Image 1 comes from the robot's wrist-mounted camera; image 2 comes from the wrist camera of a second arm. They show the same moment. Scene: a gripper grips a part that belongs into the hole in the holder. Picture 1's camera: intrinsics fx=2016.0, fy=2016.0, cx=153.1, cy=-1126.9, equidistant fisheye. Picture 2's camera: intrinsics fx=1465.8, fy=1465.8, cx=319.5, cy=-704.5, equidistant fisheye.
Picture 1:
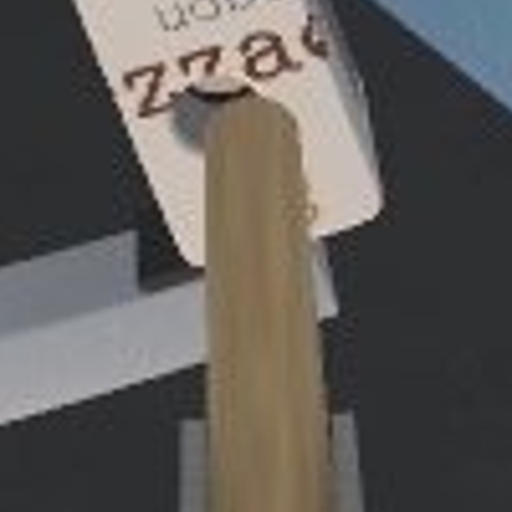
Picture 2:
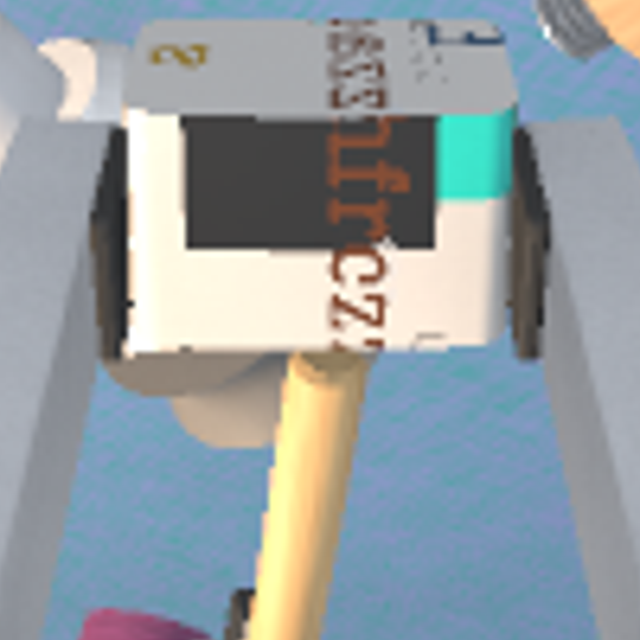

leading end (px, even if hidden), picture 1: (251, 128)
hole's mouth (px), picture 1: (219, 115)
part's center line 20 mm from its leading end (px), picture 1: (258, 254)
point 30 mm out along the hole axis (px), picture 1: (219, 265)
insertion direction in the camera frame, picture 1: [0.03, 0.19, 0.98]
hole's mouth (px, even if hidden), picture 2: (306, 301)
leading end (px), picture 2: (330, 357)
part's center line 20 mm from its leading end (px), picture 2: (308, 491)
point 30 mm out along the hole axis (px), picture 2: (307, 508)
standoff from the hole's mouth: 0.0104 m
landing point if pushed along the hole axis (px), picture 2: (330, 279)
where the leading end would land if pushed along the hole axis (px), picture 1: (250, 83)
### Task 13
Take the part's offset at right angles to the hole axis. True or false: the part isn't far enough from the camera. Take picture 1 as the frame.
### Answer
True
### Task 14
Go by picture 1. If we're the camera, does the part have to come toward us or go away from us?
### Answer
away from us
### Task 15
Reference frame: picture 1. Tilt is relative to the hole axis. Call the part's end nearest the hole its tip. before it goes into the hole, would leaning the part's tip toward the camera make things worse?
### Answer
yes
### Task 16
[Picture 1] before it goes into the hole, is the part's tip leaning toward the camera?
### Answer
yes
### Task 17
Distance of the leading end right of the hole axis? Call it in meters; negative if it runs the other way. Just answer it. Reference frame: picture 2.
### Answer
0.0023
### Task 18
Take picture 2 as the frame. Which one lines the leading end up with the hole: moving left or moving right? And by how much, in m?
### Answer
0.0023 m left
